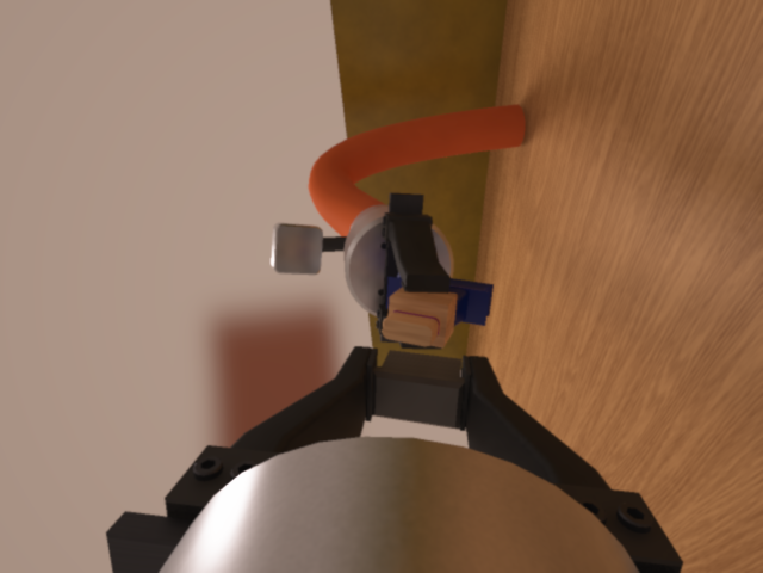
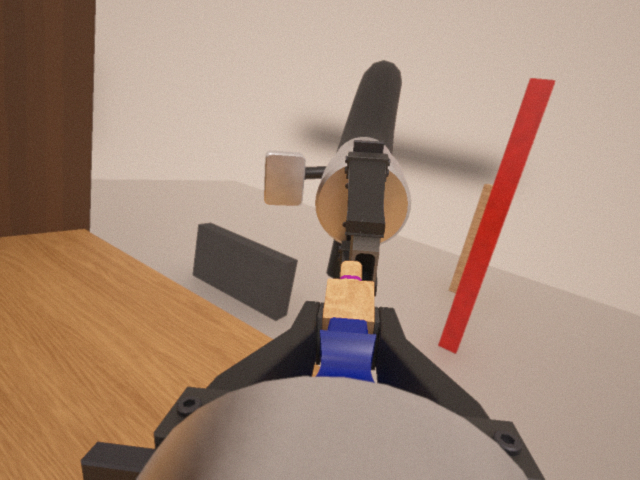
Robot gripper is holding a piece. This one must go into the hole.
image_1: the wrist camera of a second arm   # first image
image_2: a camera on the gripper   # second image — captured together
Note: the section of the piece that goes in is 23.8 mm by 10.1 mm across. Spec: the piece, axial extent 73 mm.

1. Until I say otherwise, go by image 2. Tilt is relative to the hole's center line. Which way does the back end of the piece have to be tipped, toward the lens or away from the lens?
Toward the lens
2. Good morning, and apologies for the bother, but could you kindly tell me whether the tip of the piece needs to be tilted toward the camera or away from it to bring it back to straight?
Away
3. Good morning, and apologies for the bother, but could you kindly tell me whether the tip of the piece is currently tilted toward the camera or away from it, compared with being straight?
Toward
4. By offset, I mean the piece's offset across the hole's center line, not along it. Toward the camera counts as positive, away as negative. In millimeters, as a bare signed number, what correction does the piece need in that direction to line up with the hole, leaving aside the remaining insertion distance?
-11.2
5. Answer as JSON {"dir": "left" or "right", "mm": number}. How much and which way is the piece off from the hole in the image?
{"dir": "left", "mm": 6.9}
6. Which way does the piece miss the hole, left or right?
left
